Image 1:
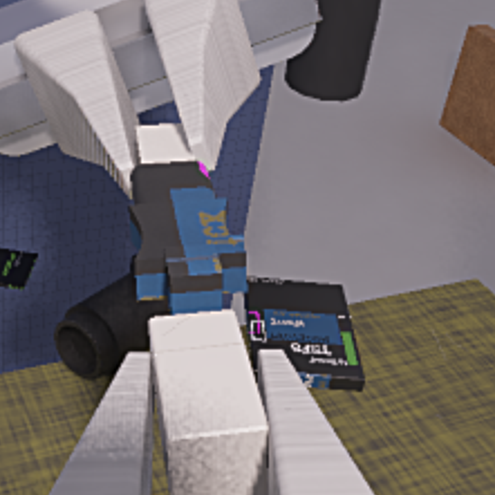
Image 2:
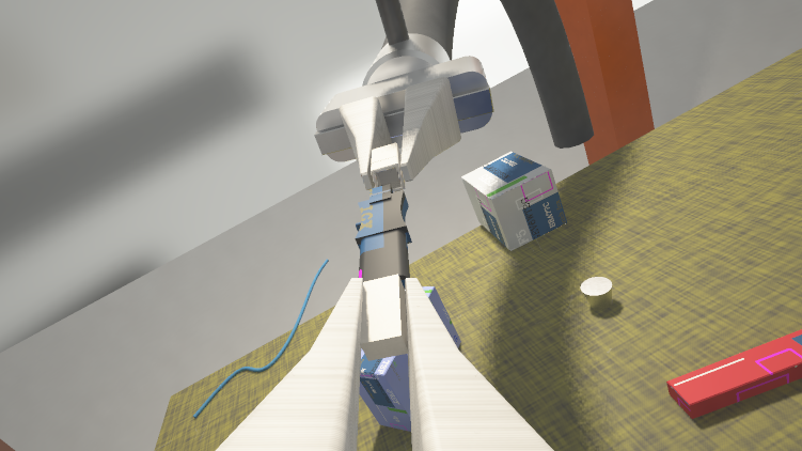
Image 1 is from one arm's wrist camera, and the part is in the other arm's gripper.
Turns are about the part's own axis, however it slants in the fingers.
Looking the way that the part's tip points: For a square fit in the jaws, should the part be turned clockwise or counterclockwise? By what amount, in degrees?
17 deg clockwise
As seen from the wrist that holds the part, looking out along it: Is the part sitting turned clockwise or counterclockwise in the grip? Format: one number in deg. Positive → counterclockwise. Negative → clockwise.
+17
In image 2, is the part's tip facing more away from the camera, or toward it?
away
